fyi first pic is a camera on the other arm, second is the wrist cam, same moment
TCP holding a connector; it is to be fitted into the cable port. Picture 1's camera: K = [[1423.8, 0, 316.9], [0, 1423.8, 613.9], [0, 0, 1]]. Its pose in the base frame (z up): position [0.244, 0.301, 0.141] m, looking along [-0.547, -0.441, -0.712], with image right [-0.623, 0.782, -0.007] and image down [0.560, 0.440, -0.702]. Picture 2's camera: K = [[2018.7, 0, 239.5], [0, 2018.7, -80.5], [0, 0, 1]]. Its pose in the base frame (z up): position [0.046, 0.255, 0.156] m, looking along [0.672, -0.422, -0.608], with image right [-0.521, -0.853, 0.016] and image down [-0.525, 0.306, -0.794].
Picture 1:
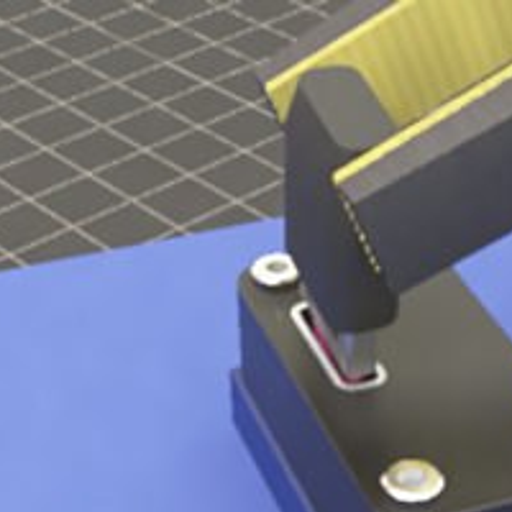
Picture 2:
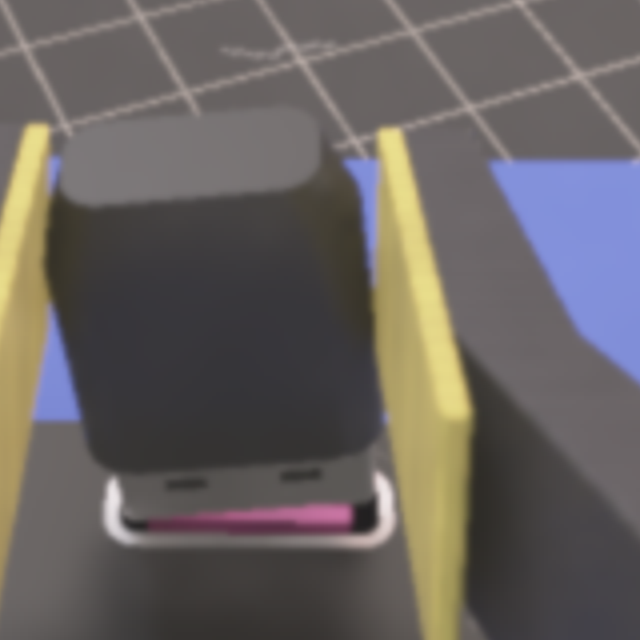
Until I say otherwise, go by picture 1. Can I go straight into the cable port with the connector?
Not yet. Tilt the connector's tail end 7° away from the camera, pivoting on its tip. Then slide it straight in.
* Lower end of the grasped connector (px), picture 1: (337, 329)
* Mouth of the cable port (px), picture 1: (337, 343)
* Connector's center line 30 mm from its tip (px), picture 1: (347, 126)
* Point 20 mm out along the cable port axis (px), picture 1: (337, 204)
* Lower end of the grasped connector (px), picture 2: (249, 487)
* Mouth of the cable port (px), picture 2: (249, 506)
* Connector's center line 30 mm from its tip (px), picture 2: (195, 184)
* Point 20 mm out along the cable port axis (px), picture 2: (255, 318)
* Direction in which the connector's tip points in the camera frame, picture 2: [0.12, 0.80, 0.59]
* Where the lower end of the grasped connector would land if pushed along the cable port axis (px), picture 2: (249, 506)
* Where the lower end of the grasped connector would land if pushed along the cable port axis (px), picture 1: (337, 343)
